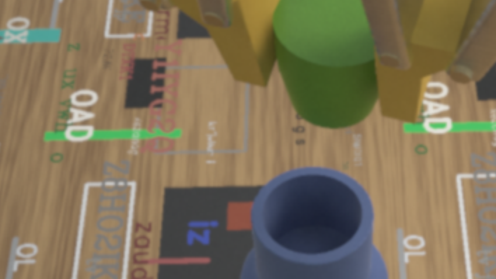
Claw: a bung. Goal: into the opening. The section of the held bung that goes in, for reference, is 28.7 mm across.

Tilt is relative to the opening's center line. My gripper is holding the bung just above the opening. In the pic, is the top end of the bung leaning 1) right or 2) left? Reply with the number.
1

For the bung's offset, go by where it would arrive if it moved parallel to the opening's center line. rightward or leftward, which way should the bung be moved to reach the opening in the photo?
leftward

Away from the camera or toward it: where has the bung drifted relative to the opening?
Away from it
